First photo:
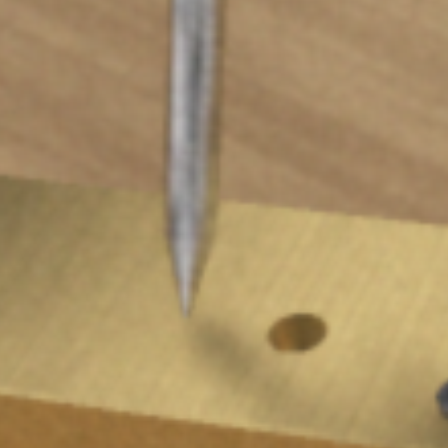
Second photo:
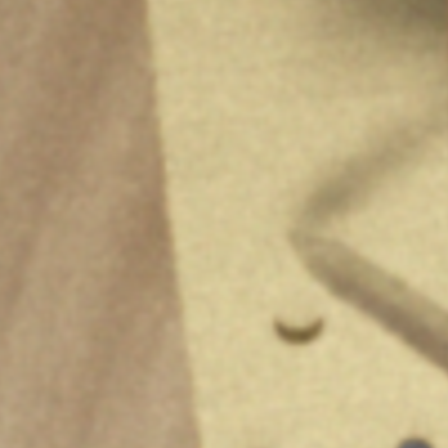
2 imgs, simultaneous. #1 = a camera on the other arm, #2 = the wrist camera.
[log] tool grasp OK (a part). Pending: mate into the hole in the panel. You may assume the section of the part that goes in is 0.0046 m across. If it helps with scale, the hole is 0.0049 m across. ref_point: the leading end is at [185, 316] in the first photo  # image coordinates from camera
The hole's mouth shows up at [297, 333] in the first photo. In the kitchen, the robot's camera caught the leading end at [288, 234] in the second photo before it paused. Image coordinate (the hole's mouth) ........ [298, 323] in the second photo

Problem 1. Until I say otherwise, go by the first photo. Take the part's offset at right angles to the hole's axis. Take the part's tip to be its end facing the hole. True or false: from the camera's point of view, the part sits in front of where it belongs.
False
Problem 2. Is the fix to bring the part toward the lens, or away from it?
Toward the lens, 4.7 mm.
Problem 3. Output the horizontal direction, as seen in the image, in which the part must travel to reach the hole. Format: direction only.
right
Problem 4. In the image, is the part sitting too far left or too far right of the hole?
Left
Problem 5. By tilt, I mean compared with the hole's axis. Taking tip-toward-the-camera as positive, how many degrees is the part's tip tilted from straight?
28 degrees
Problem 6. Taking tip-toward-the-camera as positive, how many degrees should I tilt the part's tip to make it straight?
-28 degrees
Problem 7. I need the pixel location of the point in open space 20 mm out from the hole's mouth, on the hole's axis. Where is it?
[251, 121]
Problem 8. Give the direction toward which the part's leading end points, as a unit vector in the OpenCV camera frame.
[-0.08, 0.95, 0.32]
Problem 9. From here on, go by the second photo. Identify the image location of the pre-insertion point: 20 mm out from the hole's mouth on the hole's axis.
[298, 442]
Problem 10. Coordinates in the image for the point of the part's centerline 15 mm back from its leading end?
[379, 296]
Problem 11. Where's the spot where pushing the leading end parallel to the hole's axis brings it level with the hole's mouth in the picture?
[288, 233]
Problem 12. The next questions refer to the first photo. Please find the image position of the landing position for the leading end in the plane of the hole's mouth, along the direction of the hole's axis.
[186, 320]
